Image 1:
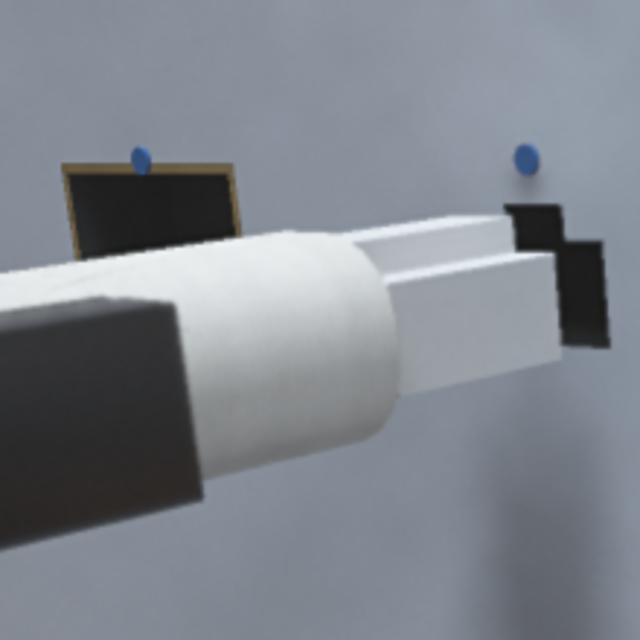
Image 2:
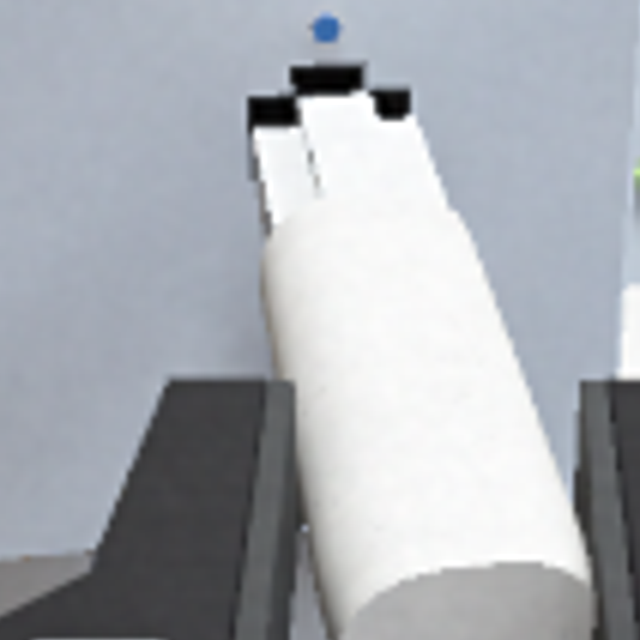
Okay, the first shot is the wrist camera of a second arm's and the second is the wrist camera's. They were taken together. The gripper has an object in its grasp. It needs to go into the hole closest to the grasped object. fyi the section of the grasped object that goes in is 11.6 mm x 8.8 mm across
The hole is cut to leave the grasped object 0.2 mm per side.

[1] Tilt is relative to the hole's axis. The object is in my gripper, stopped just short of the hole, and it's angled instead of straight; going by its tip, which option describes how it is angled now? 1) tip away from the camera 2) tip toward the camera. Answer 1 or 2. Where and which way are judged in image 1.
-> 1
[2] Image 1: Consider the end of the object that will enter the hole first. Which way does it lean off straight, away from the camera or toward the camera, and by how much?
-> Away from the camera, 2°
